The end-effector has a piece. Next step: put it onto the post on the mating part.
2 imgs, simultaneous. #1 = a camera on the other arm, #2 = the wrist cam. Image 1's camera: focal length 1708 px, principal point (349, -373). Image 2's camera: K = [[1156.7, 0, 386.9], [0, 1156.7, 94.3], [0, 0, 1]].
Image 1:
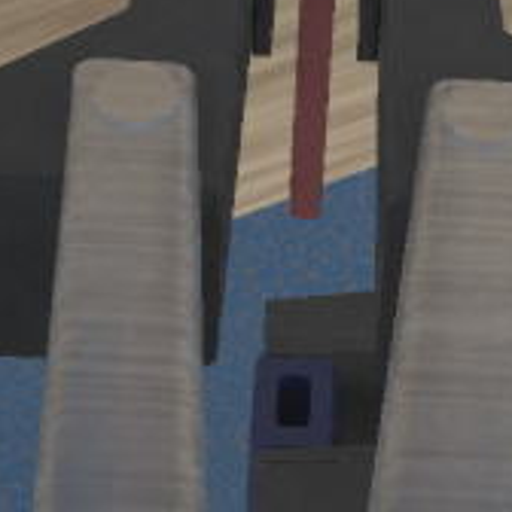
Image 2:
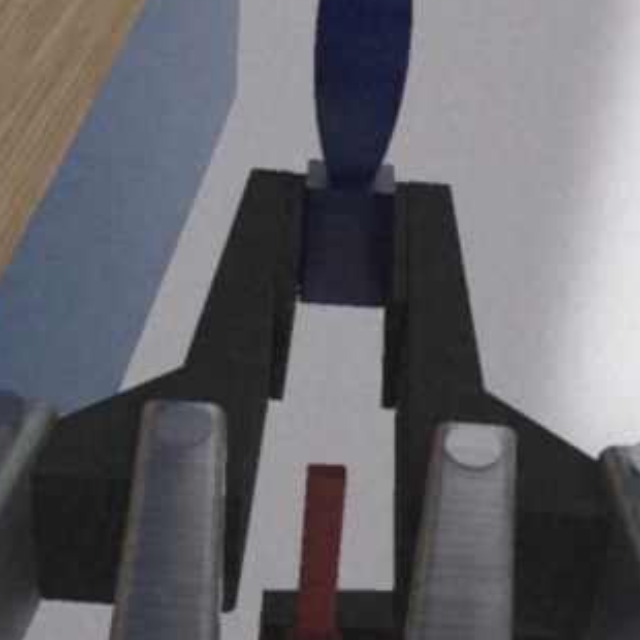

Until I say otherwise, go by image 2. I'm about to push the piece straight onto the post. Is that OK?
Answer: Yes. It's lined up and straight, so guide it straight on.

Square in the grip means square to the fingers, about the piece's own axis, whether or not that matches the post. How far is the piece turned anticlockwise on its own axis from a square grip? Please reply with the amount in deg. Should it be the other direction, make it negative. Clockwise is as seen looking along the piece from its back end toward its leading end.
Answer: 2
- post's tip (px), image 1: (305, 195)
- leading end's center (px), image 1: (293, 400)
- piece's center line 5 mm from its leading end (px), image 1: (291, 435)
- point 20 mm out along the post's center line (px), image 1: (296, 352)
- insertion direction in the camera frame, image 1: [0.05, -0.88, -0.47]
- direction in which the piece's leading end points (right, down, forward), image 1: [0.06, -0.88, -0.47]
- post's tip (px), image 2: (327, 471)
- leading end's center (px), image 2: (341, 290)
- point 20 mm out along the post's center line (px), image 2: (337, 337)
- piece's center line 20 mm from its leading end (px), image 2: (354, 137)
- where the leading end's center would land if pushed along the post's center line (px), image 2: (327, 471)
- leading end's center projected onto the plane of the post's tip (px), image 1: (305, 195)
